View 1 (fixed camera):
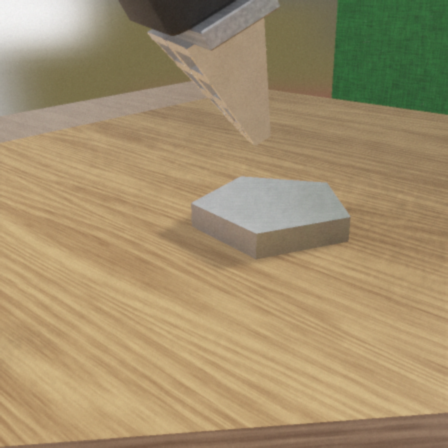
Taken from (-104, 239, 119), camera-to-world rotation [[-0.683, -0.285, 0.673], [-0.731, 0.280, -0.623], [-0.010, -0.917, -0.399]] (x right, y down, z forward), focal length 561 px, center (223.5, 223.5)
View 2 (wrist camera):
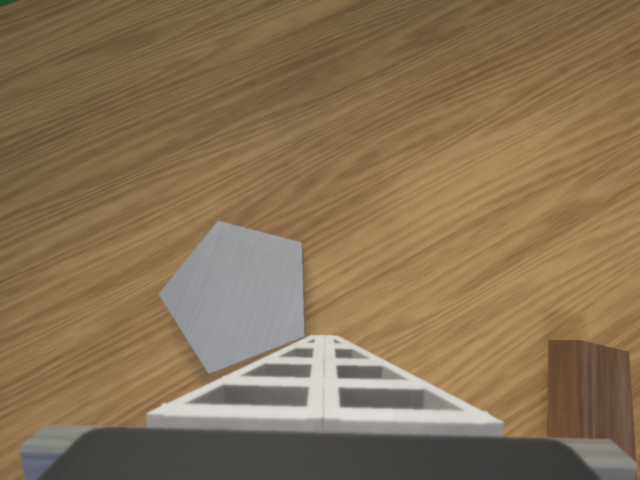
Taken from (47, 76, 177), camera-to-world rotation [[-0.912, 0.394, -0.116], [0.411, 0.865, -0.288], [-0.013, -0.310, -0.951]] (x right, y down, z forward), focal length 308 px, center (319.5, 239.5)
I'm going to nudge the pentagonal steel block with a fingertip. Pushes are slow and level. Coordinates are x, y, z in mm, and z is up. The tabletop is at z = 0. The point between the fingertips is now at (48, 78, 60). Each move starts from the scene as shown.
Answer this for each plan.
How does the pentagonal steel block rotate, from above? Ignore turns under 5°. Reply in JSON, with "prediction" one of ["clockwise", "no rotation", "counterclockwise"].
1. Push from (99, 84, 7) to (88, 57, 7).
{"prediction": "no rotation"}
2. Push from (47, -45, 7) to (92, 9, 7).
{"prediction": "counterclockwise"}
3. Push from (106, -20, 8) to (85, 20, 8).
{"prediction": "no rotation"}
